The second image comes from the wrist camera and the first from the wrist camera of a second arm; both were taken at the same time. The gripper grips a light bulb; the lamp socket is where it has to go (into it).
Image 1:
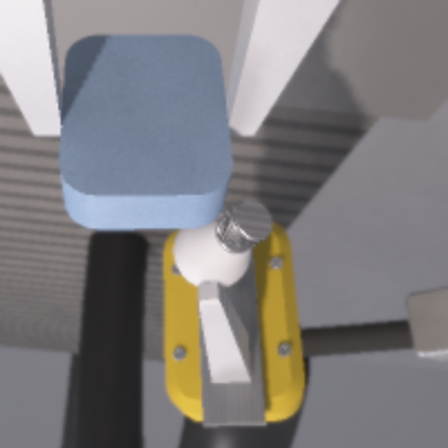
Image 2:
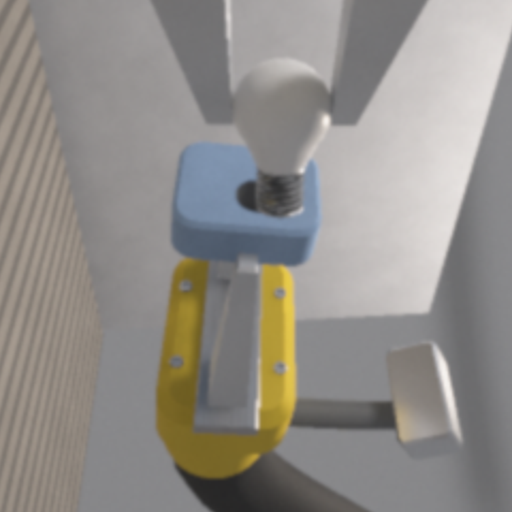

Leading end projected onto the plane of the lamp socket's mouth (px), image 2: (267, 265)
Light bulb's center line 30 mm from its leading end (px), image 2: (282, 93)
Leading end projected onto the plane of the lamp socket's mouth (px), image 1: (270, 170)
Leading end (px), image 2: (279, 207)
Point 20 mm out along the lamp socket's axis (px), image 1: (159, 200)
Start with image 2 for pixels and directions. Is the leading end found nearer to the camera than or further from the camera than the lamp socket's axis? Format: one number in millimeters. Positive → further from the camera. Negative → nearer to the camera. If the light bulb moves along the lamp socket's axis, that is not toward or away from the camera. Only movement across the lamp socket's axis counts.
-25
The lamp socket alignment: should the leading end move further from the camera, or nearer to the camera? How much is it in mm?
Further, 25 mm
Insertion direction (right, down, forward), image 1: [0.01, -0.53, -0.85]
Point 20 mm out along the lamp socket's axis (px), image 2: (265, 148)
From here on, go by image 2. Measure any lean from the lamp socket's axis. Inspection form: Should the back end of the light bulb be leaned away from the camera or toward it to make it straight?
The back end should be leaned 18° toward the camera.
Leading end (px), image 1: (254, 219)
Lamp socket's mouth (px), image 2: (257, 195)
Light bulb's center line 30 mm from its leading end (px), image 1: (206, 254)
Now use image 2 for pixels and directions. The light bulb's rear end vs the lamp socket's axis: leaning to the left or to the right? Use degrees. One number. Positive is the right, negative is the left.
-8
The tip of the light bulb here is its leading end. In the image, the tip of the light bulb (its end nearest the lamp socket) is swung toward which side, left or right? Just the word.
right
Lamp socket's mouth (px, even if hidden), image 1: (163, 158)
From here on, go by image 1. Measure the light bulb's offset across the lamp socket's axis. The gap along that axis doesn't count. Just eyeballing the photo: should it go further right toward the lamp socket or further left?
It should go further left.
